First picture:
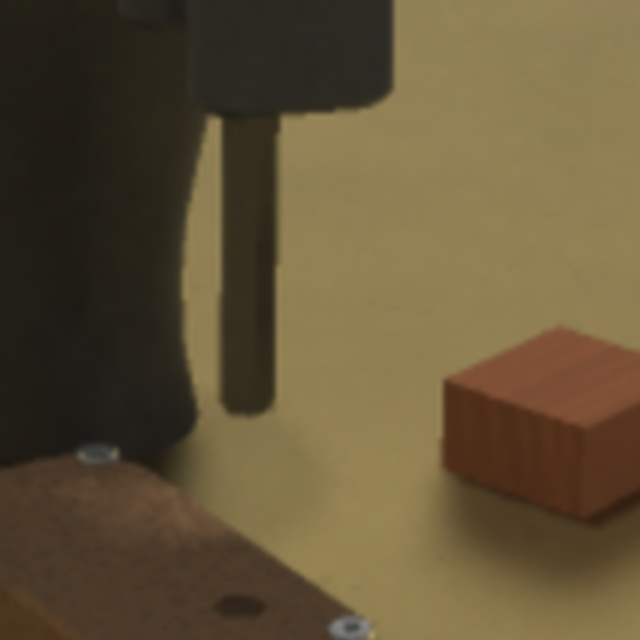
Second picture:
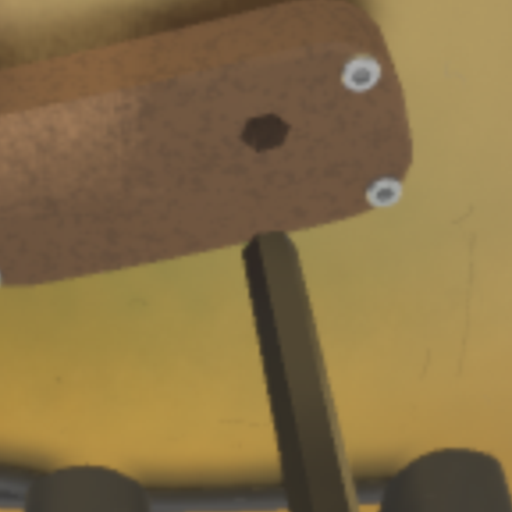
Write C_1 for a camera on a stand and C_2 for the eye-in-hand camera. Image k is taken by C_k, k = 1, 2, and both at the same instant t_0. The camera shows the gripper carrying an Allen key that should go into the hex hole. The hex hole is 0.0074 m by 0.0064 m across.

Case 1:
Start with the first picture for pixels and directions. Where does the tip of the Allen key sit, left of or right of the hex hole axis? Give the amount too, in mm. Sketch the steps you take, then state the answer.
Tip at [246, 407], hex hole at [239, 607]
Gap along the axis ≈ 25.3 mm
Pushed straight in, it lands at [249, 596]
Its miss has a component of 10.2 px right
Scale that way ≈ 8.11 px/mm
Offset = 10.2 / 8.11 = 1.3 mm
So: right, 1.3 mm
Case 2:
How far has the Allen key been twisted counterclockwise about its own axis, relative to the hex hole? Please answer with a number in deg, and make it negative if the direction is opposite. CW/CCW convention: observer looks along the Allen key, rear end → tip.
-16
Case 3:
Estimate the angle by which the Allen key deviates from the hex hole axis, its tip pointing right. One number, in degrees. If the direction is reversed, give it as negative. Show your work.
Tip at [246, 407]
30 mm back along its center line: [250, 172]
If it were straight, that would be at [242, 169]
The difference has a component of 7.1 px right
At about 8.59 px/mm, that's 7.1 / 8.59 = 0.8 mm
Its rear end leans asin(0.8 / 30) = 2° that way, so its tip points left
So: -2
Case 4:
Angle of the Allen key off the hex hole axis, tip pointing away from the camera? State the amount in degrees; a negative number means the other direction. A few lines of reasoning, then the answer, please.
If it were straight, the Allen key would be seen about 67° from end-on
It's seen about 65° from end-on
Its rear end leans 67 - 65 = 2° toward the camera, so its tip points away from the camera
So: 2
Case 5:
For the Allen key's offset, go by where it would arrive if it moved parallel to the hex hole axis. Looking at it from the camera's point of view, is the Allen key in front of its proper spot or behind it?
behind
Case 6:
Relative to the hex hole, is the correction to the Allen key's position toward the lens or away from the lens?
Toward the lens
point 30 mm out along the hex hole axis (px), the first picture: [235, 380]
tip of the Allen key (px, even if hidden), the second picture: [268, 247]
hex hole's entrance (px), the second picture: [265, 132]
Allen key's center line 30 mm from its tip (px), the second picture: [309, 439]
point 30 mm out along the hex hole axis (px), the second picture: [291, 285]
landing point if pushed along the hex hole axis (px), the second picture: [248, 122]
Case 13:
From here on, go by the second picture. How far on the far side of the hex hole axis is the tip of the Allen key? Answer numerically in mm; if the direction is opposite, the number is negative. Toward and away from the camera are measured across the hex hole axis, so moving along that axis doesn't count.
-2.4
